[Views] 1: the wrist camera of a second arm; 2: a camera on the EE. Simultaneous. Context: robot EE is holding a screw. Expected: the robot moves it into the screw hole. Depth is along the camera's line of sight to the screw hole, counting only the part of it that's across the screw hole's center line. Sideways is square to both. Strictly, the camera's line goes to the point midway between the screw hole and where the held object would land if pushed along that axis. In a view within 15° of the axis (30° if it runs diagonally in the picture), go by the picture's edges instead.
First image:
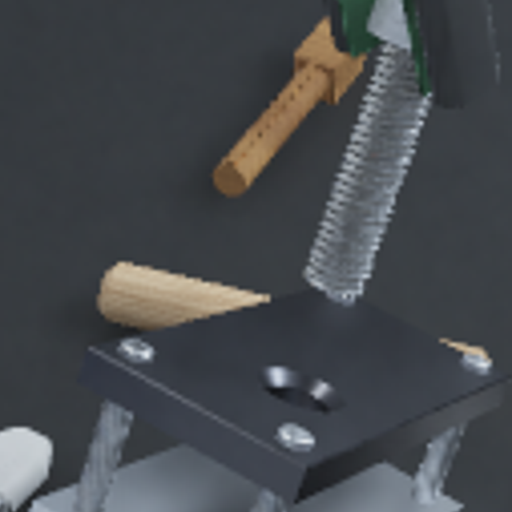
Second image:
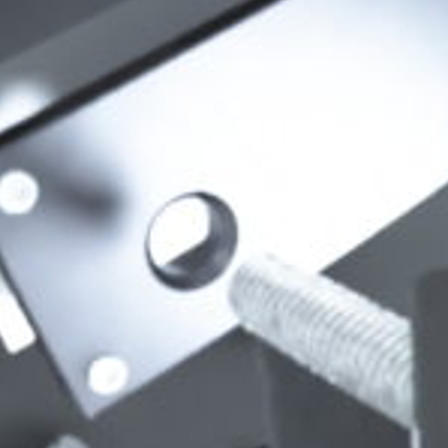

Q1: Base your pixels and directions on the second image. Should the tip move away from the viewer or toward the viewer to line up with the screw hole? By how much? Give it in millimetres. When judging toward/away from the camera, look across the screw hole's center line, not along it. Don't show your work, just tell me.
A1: 0.8 mm away

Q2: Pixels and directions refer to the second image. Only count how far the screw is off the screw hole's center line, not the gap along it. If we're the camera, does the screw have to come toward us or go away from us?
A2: away from us

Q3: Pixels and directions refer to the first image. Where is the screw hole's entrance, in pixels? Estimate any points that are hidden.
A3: (300, 389)

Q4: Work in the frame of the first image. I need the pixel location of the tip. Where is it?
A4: (332, 284)

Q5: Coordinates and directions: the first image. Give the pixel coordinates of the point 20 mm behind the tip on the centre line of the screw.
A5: (373, 166)

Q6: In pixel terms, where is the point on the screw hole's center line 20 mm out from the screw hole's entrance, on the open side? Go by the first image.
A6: (340, 276)

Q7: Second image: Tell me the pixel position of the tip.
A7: (258, 287)

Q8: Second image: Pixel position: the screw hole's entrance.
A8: (193, 241)

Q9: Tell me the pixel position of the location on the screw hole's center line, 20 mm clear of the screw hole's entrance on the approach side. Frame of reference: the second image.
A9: (271, 289)

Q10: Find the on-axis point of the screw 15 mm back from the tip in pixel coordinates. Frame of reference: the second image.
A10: (327, 328)

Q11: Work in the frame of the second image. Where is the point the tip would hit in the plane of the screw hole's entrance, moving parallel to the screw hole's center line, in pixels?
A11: (187, 243)

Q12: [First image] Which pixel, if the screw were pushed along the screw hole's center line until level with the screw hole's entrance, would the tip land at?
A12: (295, 389)
